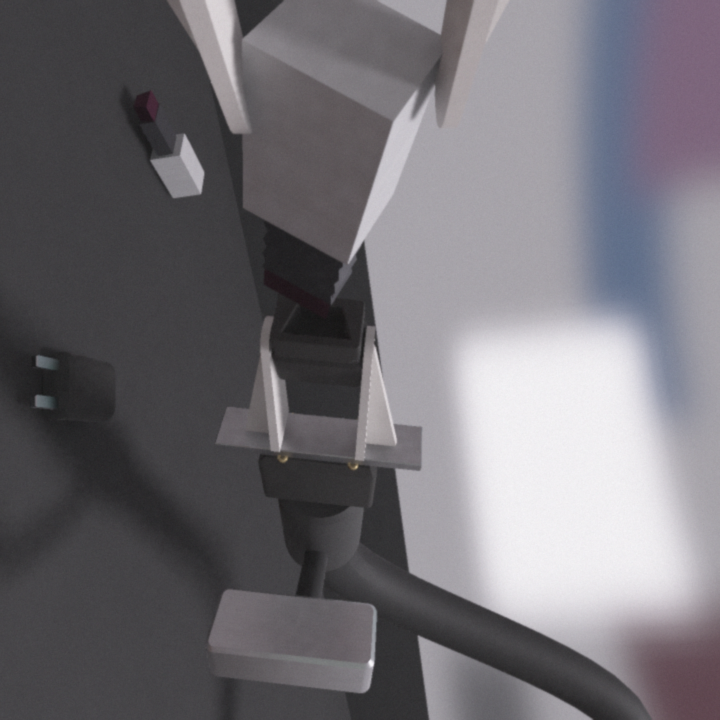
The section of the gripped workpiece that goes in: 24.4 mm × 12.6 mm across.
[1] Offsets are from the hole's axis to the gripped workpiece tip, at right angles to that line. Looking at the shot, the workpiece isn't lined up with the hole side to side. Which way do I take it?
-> Right
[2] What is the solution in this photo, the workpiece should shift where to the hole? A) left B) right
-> B
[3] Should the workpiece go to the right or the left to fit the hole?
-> It should go to the right.
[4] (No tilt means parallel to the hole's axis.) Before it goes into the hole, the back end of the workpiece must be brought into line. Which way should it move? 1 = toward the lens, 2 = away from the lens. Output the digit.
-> 2
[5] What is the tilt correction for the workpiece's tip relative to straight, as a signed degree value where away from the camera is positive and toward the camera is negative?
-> -2°
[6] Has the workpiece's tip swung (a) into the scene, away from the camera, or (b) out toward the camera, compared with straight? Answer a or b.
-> a
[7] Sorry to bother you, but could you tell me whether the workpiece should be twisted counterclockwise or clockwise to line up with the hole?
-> Counterclockwise
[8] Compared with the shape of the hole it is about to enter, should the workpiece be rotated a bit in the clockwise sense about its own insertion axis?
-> No
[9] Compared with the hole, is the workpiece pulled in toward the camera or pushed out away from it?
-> Pushed out
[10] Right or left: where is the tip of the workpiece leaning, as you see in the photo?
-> left
